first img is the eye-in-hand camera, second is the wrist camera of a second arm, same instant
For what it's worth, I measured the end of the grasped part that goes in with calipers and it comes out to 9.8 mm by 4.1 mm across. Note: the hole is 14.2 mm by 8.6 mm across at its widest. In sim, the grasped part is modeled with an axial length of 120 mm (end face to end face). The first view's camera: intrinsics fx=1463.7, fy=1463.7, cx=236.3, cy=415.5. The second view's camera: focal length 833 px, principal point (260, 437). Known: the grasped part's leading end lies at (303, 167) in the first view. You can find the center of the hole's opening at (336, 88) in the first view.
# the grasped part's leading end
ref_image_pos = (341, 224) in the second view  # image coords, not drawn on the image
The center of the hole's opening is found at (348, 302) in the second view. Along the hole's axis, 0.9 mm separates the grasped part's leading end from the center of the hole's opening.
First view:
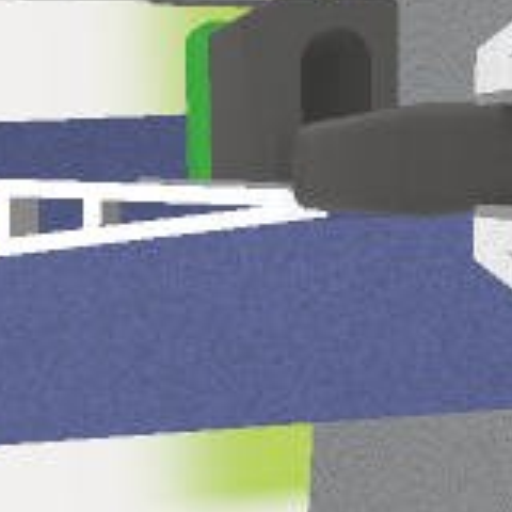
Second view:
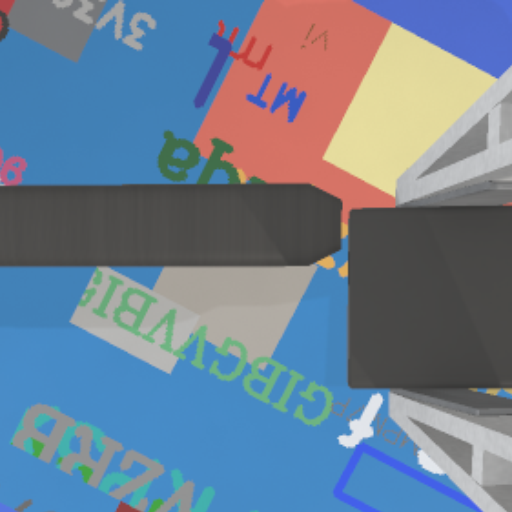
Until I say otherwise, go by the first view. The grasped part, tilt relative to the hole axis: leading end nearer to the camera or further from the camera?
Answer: Further
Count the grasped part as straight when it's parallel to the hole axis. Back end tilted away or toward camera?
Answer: toward
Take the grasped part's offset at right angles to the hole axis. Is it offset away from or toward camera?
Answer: Toward
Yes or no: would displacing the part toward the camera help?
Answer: No
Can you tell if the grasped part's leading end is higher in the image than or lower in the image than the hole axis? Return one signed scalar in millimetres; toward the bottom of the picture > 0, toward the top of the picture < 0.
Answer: 8
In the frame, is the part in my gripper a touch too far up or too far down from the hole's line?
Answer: down
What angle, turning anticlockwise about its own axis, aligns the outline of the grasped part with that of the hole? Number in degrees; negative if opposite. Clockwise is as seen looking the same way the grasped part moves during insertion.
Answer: 2.6
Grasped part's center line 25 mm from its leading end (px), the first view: (360, 163)
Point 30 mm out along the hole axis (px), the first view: (425, 64)
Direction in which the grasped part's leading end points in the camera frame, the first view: [-0.18, -0.15, 0.97]
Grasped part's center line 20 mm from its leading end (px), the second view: (175, 225)
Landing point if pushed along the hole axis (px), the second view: (348, 224)
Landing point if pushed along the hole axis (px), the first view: (301, 167)
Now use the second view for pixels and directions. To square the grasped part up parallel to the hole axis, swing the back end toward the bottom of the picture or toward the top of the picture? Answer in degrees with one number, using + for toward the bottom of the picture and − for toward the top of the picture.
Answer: 0.8
